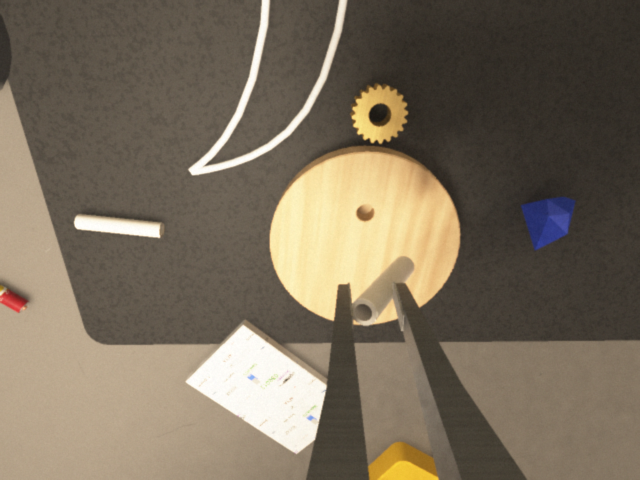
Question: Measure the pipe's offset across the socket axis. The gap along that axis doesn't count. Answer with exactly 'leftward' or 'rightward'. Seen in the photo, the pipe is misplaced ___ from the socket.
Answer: rightward

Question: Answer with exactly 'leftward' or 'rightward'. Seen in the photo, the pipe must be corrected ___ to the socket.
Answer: leftward

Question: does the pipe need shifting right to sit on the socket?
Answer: no

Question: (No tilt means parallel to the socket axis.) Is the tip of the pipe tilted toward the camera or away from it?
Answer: away

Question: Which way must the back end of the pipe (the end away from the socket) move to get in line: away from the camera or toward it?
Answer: Away from the camera

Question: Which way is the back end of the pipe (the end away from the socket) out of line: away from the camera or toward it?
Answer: Toward it

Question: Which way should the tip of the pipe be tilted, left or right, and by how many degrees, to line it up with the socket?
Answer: Left, 20 degrees

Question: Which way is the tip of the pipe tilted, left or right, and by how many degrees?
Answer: Right, 20 degrees
